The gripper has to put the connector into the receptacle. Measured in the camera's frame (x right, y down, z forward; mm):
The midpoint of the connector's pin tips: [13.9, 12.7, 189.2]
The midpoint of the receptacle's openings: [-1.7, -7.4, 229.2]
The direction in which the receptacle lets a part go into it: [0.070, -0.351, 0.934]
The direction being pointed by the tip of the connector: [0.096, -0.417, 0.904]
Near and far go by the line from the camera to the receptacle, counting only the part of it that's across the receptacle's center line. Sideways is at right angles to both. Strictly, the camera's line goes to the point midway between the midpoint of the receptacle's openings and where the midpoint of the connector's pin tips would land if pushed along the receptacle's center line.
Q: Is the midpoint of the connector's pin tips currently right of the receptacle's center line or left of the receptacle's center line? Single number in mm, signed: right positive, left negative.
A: +19.1
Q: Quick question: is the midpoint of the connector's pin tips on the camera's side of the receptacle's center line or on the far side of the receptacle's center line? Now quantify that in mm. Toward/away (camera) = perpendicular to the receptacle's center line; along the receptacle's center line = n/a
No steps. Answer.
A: 2.9 mm to the far side
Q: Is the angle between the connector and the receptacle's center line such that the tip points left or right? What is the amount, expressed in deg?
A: 1.1° right
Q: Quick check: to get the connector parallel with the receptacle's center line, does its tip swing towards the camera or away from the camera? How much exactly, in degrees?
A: 4.3° away
